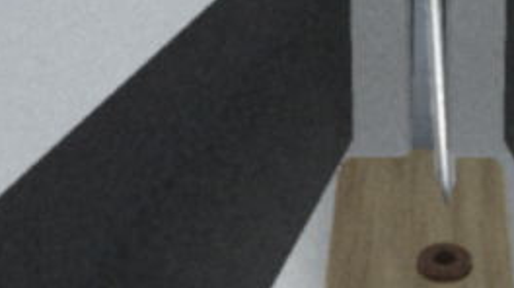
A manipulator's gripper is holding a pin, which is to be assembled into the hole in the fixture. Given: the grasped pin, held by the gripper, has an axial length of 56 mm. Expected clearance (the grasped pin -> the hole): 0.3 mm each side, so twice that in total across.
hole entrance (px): [444, 256]
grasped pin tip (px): [447, 204]
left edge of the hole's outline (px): [432, 256]
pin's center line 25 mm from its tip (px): [435, 12]
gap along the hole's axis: 7 mm
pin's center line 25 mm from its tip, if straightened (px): [448, 17]
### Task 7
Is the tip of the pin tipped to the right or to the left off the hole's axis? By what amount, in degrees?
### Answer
right, 4°
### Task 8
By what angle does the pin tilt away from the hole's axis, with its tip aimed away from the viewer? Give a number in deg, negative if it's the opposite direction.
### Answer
-4
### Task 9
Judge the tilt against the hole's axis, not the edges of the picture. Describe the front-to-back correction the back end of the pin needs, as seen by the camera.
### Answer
Leaning toward the camera
